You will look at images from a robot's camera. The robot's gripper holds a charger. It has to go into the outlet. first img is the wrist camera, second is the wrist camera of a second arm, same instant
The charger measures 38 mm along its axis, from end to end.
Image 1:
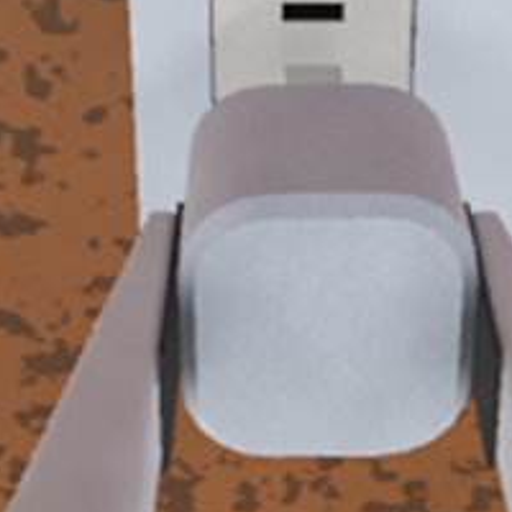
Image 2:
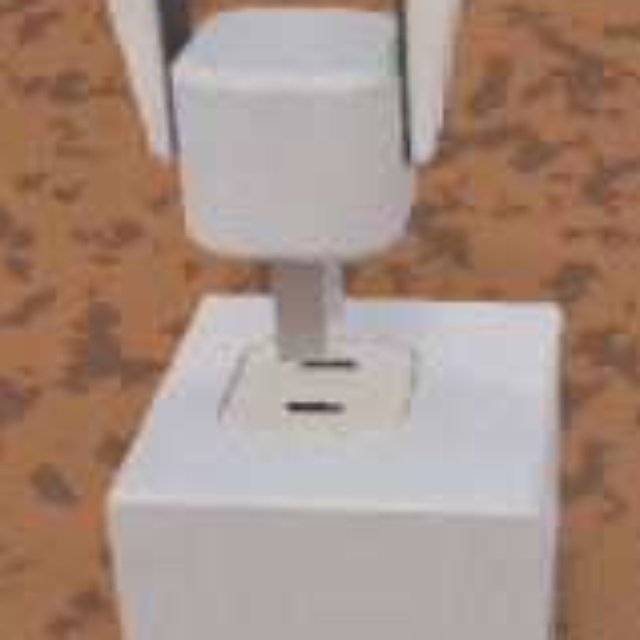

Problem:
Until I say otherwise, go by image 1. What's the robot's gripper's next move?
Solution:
Shift the charger 0.6 mm right and 3.2 mm closer to the camera. Then guide it straight in.
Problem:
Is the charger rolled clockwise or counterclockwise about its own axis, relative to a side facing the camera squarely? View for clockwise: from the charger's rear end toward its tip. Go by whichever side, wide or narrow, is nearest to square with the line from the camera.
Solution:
clockwise
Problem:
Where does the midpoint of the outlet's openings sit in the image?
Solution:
(312, 60)
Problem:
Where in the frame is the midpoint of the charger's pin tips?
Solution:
(312, 119)
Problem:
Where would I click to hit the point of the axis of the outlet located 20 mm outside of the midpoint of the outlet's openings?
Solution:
(319, 149)
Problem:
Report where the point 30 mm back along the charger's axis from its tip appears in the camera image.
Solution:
(323, 281)
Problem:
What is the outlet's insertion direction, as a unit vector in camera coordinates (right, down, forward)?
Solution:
[-0.02, -0.37, 0.93]
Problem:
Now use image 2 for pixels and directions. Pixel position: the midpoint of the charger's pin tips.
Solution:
(311, 339)
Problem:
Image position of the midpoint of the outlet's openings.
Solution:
(321, 385)
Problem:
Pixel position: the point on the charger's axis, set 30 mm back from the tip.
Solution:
(297, 109)
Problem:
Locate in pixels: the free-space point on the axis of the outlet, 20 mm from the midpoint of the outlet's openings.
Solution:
(313, 242)
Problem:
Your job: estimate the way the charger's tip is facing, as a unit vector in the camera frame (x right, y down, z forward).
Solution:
[-0.01, 0.84, 0.54]
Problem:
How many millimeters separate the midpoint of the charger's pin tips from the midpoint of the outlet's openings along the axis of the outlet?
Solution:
8.1 mm
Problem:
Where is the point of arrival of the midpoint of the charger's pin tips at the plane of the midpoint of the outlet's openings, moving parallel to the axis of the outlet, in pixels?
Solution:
(315, 396)
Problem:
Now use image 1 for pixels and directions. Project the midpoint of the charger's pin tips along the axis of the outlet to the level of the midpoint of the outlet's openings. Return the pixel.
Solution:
(309, 84)
